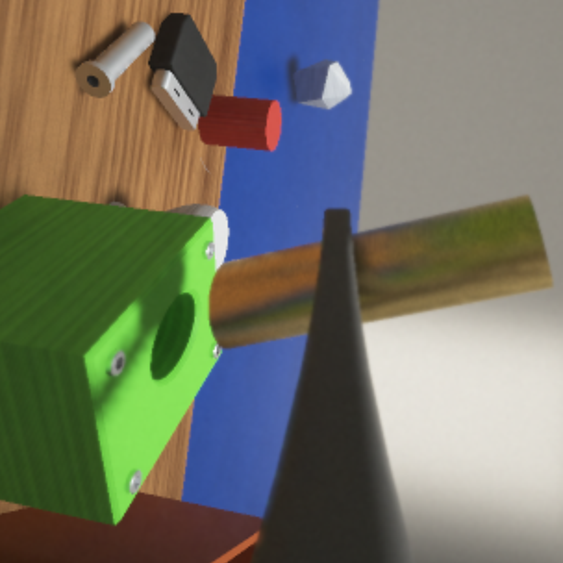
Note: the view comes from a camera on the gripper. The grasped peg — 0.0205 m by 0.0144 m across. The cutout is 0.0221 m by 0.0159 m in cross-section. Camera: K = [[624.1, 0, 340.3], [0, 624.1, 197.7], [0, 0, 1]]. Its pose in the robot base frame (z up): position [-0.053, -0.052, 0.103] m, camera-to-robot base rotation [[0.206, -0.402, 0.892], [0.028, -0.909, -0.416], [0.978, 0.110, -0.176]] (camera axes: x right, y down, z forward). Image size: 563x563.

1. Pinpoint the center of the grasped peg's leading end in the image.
(229, 303)
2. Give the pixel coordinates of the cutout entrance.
(177, 335)
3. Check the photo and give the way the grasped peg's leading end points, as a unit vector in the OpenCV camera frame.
[-0.95, 0.23, 0.23]
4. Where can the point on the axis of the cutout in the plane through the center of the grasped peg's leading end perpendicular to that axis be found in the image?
(238, 345)
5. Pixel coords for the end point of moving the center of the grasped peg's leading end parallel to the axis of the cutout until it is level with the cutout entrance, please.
(164, 294)
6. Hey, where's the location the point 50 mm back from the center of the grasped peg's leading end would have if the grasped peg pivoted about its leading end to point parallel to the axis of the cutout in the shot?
(493, 342)
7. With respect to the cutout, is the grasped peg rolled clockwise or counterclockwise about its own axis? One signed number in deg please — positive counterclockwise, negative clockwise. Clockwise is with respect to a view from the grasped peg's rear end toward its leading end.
+4
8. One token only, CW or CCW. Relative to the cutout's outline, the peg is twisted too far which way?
CCW
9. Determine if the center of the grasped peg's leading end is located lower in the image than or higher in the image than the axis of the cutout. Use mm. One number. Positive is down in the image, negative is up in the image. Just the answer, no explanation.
-7.7
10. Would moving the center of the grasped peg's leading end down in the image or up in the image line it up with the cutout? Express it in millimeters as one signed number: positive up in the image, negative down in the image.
-7.7
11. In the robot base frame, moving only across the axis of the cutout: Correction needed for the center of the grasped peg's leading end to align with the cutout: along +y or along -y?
-y
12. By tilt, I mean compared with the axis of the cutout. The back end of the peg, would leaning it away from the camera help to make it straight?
Yes
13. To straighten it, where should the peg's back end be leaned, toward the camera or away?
It should be leaned away from the camera.
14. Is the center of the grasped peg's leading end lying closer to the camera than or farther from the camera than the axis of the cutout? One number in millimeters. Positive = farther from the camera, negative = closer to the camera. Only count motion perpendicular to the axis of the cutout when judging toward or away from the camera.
-10.5
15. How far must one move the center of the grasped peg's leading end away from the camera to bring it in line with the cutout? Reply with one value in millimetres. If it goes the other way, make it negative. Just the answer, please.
+10.5
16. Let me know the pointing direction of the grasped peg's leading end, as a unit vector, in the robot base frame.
[-0.08, -0.33, -0.94]
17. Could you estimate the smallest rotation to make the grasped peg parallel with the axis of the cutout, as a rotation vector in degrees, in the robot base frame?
[19, -5, 0]
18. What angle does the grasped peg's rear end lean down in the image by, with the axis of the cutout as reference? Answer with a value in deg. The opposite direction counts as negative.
-18
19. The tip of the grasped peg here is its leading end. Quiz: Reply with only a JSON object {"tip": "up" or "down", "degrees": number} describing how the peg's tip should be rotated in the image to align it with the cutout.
{"tip": "up", "degrees": 18}
